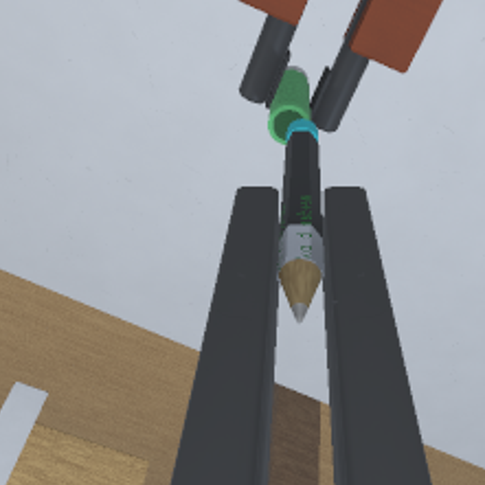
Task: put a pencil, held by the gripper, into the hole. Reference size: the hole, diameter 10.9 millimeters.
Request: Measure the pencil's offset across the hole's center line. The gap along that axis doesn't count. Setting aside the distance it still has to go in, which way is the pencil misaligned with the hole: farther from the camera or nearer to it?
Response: Farther
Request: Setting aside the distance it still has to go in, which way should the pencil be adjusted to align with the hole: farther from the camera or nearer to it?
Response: Nearer
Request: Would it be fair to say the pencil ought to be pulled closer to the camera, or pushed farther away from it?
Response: pulled
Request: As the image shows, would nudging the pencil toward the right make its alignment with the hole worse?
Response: Yes
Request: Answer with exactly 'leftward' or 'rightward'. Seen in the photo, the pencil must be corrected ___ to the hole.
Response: leftward
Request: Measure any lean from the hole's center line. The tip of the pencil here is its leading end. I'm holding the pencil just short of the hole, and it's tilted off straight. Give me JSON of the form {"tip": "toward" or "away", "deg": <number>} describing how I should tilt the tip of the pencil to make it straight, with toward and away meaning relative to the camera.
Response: {"tip": "away", "deg": 2}
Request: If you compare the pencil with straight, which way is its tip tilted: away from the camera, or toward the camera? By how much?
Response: Toward the camera, 2 degrees
